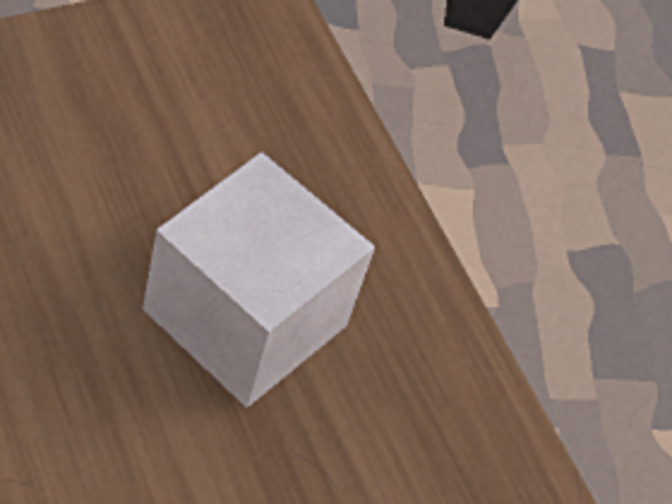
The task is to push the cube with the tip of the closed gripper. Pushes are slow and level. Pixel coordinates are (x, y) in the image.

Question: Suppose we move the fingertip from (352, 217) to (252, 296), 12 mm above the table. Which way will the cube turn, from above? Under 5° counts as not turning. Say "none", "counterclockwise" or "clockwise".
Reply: none
